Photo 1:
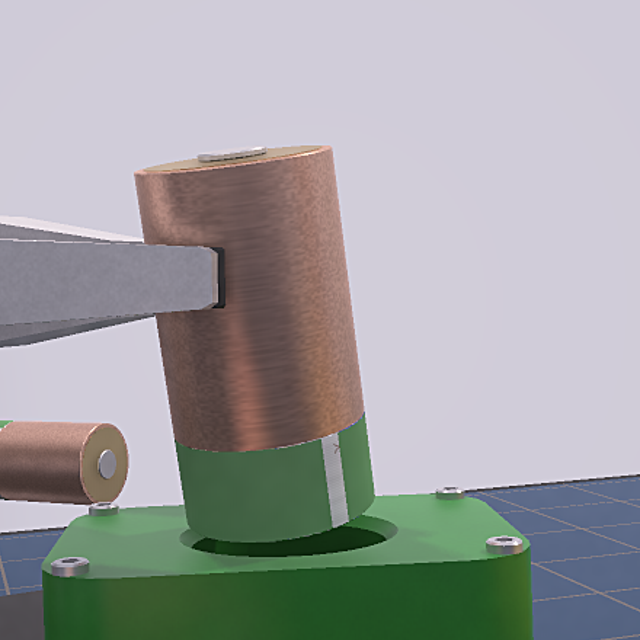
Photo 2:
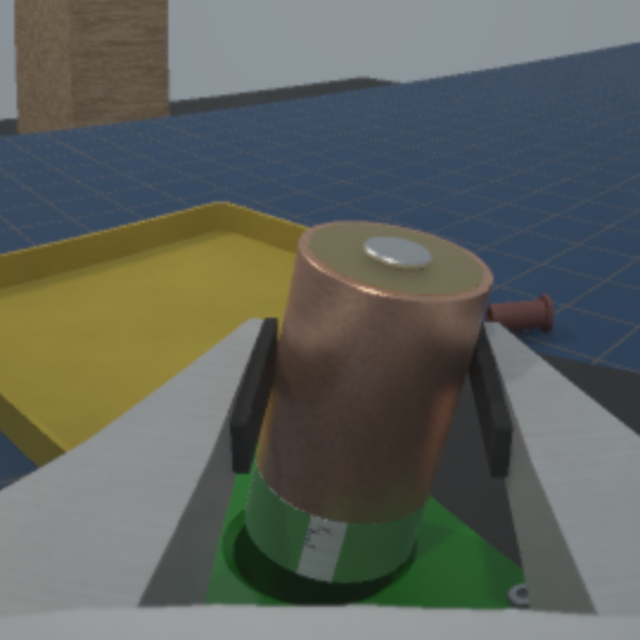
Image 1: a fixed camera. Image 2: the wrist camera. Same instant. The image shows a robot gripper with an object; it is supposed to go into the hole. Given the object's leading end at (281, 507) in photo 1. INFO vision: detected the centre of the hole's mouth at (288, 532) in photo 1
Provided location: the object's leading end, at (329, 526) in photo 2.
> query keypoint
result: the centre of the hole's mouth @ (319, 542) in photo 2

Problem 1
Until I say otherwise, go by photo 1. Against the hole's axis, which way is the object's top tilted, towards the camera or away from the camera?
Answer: Towards
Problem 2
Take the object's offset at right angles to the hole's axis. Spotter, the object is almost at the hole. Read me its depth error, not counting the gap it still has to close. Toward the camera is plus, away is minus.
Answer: +1.6 mm
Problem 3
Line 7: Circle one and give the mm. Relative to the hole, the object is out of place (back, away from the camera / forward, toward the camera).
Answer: Forward, toward the camera, 1.6 mm
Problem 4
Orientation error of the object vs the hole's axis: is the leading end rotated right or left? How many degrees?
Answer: Right, 5.5°
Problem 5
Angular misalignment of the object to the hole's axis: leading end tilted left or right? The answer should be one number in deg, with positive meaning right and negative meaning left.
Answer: 5.5
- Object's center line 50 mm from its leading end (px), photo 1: (242, 223)
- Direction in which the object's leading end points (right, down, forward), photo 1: [0.13, 0.98, 0.18]
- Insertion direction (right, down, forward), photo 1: [0.04, 1.00, 0.02]
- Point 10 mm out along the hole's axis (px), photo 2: (318, 506)
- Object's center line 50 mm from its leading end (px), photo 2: (383, 313)
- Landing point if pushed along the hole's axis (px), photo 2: (329, 543)
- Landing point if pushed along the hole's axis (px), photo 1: (282, 534)
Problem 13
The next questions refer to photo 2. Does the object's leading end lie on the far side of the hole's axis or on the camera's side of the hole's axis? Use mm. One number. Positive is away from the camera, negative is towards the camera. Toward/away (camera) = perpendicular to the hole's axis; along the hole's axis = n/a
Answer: -0.3
